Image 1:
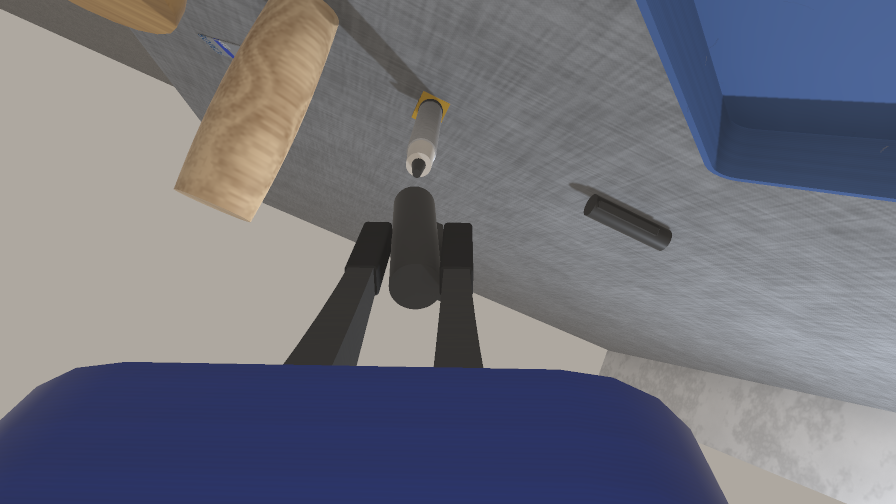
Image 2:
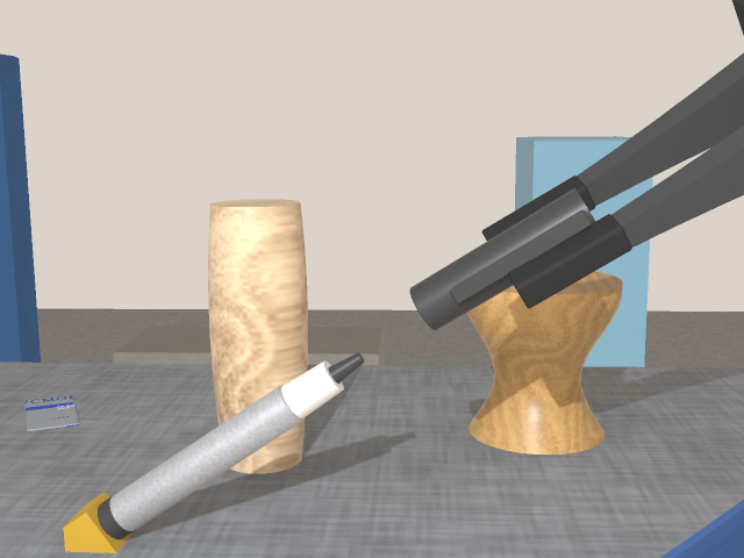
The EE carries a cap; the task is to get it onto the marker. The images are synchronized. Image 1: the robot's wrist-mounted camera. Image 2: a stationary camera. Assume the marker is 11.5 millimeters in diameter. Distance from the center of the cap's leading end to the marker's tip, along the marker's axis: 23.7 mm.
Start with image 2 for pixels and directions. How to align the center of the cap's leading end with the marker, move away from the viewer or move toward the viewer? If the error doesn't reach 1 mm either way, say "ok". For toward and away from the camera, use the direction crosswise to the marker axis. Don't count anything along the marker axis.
away
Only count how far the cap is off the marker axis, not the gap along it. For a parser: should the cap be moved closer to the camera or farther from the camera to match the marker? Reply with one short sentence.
It should be moved farther from the camera.
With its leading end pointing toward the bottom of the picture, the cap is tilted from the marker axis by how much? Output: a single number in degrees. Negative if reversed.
-2
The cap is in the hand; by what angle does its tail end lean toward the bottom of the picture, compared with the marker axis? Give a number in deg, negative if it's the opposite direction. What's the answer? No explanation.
+2
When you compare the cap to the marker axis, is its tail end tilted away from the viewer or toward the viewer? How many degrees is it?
toward, 4°
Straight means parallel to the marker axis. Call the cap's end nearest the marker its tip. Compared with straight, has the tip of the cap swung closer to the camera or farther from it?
farther
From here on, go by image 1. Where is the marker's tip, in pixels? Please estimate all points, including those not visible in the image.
[416, 173]
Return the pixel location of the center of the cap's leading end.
[414, 205]
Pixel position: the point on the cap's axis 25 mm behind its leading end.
[414, 237]
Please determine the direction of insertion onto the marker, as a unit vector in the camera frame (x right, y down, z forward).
[0.03, -0.47, 0.88]
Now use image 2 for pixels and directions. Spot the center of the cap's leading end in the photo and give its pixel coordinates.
[422, 309]
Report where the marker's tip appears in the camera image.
[361, 357]
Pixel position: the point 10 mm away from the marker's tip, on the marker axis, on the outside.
[388, 339]
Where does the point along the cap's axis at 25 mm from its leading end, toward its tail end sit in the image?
[497, 265]
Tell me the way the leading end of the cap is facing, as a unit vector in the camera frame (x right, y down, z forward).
[-0.83, 0.51, 0.24]
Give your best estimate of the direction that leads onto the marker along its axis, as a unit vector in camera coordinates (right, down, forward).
[-0.82, 0.55, 0.16]
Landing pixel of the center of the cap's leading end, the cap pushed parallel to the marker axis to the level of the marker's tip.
[356, 353]
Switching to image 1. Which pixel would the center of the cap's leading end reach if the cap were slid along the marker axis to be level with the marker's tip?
[419, 180]
